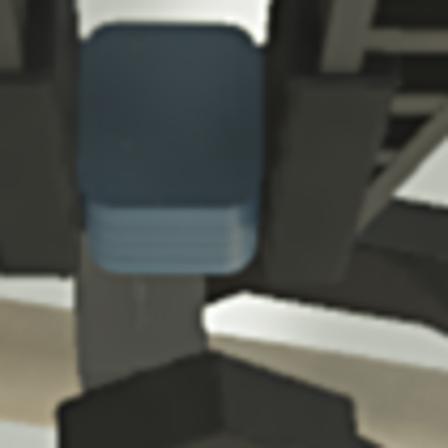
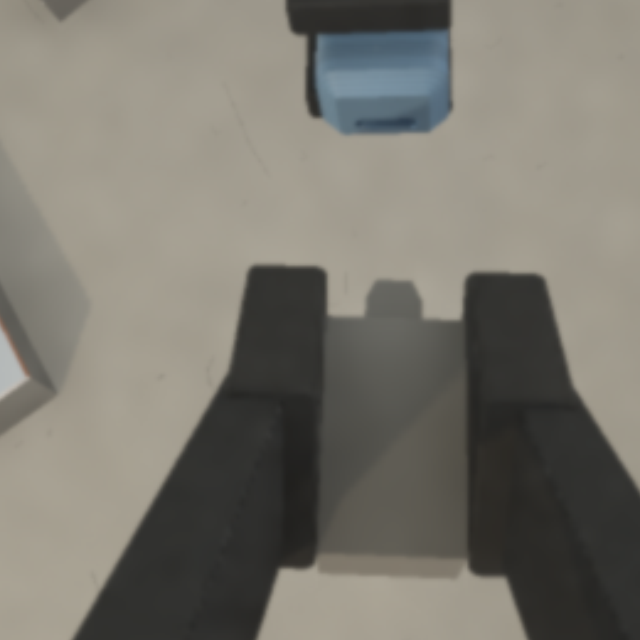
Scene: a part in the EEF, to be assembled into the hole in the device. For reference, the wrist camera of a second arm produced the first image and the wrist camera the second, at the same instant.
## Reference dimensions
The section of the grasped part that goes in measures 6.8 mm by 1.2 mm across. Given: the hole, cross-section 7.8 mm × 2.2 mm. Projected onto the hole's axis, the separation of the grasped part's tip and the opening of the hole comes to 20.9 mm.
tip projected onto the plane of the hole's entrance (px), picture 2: [393, 129]

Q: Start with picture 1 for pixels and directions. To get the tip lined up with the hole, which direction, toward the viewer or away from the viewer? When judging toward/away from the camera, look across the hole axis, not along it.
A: toward

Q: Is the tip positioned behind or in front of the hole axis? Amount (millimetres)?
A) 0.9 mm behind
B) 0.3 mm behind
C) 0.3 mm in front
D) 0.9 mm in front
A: A

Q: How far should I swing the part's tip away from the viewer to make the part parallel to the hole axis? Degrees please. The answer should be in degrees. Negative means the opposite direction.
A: -1
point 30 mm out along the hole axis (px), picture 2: [386, 349]
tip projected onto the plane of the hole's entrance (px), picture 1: [130, 184]

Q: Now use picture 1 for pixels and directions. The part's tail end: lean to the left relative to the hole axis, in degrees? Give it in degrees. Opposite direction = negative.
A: 0
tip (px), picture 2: [393, 281]
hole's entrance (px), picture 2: [386, 123]
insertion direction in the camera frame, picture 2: [0.02, -0.89, 0.45]
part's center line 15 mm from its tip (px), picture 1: [141, 324]
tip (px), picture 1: [137, 271]
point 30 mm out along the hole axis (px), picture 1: [154, 310]
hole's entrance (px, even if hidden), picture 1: [148, 193]
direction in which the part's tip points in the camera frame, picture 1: [-0.01, -0.29, -0.96]

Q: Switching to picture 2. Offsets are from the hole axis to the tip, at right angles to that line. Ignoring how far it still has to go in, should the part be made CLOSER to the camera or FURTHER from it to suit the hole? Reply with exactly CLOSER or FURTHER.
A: CLOSER

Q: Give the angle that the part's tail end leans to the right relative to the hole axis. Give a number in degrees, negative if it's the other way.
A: -1
